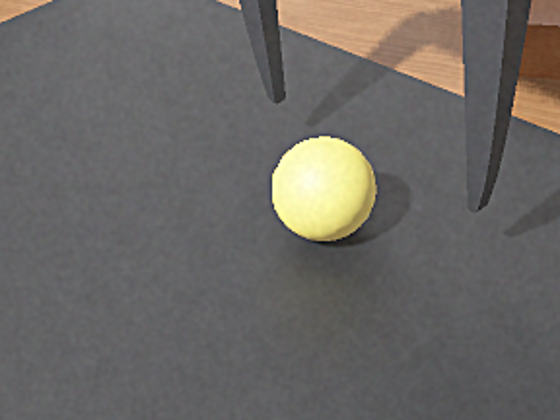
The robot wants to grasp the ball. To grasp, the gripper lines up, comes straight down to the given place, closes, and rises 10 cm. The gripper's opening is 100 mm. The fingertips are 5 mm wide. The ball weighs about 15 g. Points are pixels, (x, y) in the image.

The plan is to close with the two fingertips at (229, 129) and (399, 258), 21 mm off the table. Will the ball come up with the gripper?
Yes.
